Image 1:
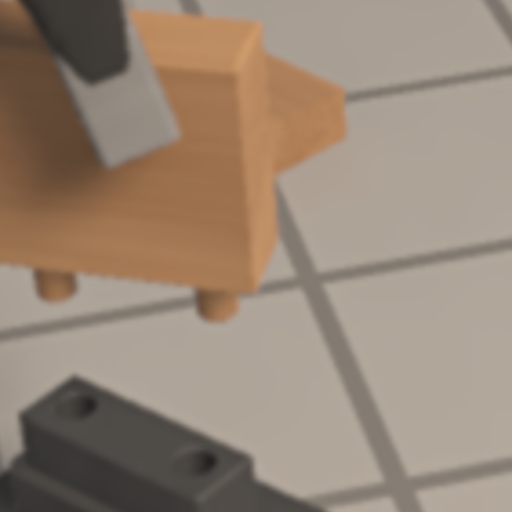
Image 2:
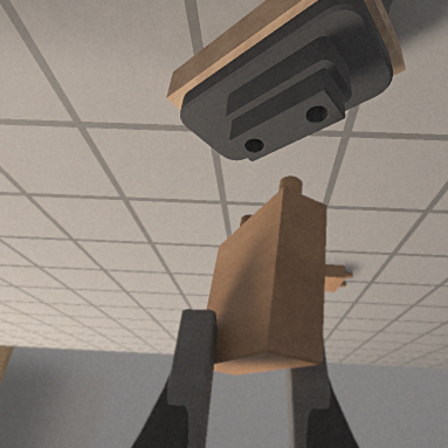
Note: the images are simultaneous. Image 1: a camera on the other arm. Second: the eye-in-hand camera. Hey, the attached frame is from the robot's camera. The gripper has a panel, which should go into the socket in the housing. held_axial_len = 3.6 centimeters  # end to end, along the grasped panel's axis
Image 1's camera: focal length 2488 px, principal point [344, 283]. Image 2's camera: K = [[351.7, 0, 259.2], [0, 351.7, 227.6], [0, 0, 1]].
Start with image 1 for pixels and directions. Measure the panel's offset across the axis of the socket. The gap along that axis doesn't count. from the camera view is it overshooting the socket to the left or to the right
to the right
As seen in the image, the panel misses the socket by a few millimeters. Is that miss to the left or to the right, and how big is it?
To the right, 2.2 mm
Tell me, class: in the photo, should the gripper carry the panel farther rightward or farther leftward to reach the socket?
It should carry it farther leftward.
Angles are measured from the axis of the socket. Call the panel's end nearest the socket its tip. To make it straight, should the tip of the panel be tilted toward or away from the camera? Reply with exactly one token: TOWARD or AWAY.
TOWARD
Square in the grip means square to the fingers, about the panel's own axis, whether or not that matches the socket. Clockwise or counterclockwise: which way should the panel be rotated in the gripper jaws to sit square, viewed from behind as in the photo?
Counterclockwise
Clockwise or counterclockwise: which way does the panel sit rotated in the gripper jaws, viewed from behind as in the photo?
Clockwise
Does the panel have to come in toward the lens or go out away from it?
out
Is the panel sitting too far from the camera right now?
No
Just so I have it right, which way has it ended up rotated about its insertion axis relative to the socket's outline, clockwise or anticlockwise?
Anticlockwise
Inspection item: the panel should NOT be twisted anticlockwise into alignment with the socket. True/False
True
